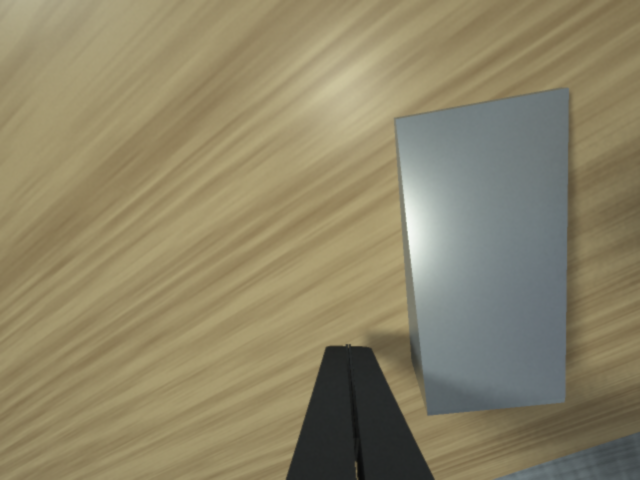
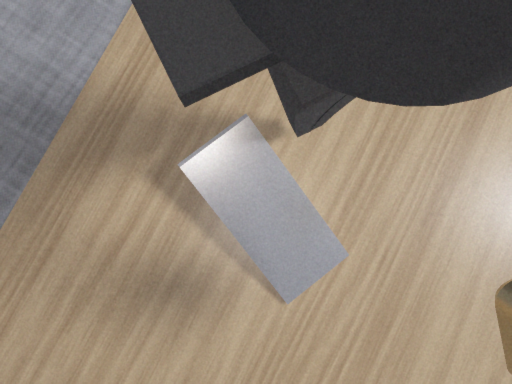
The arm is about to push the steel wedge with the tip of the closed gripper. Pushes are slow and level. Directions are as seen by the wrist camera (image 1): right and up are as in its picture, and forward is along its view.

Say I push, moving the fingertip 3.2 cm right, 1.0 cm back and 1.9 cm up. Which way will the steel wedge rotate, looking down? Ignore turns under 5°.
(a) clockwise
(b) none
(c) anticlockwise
a

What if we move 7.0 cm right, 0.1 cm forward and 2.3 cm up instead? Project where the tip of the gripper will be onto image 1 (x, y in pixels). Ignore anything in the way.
[548, 287]

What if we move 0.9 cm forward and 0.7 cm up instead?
[345, 326]

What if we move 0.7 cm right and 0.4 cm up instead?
[366, 343]

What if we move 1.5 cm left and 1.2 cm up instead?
[304, 319]

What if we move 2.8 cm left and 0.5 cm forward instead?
[269, 349]
